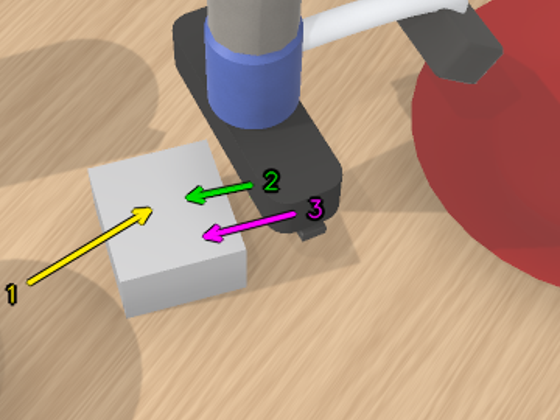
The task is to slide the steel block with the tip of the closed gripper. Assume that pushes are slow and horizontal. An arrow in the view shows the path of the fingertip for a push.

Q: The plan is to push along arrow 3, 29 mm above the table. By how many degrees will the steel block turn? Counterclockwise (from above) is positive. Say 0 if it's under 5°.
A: -9
